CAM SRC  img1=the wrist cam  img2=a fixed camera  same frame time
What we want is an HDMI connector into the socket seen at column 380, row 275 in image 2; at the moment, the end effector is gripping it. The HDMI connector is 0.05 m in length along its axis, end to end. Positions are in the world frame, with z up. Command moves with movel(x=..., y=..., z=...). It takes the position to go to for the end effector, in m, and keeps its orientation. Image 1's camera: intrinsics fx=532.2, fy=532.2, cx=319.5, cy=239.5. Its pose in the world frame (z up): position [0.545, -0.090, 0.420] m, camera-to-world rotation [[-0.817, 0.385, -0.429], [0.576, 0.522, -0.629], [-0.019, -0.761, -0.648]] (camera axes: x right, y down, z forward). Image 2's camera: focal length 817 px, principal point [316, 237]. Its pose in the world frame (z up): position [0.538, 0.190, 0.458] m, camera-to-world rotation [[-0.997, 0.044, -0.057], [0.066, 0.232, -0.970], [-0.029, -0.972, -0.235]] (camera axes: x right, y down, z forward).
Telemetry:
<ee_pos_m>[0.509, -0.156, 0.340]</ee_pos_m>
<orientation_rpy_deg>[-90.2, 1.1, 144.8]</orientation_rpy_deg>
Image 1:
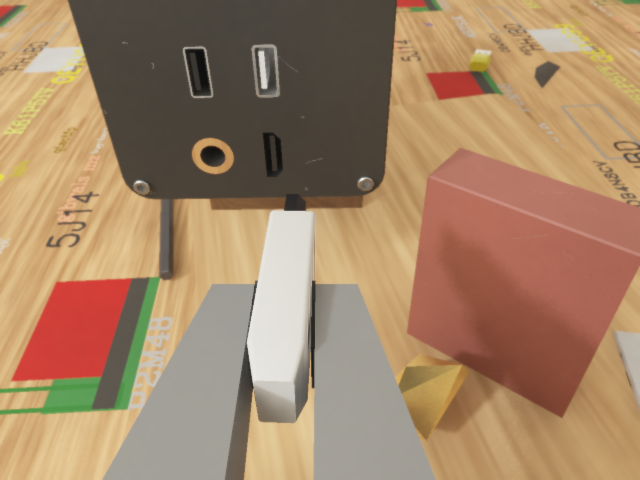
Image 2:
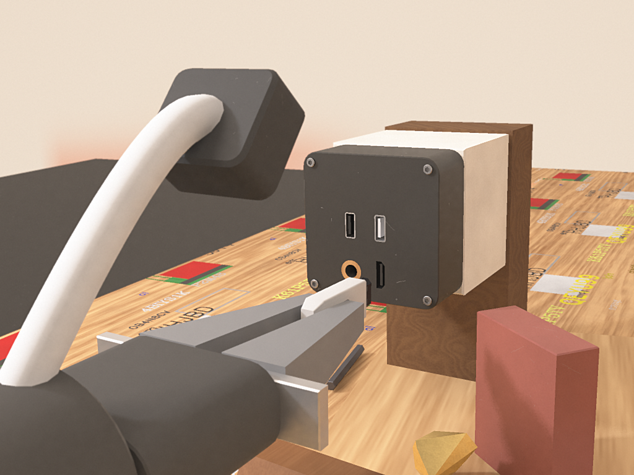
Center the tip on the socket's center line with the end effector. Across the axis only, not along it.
movel(x=0.515, y=-0.160, z=0.340)

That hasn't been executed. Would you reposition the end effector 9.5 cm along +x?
movel(x=0.604, y=-0.156, z=0.340)
